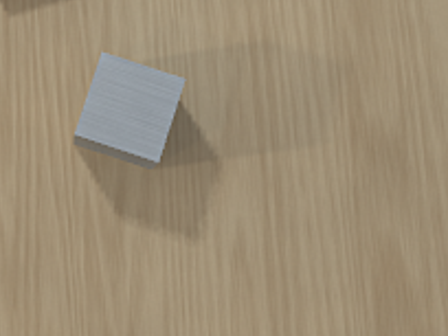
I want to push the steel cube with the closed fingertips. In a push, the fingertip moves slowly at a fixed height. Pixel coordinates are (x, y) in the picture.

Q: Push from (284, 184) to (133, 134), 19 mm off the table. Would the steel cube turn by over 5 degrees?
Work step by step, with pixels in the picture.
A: In the picture, it goes mostly left.
The center of mass is at (127, 112).
The push's line passes below the center of mass.
Pushing left, below the center of mass, turns it clockwise.
Answer: Yes.
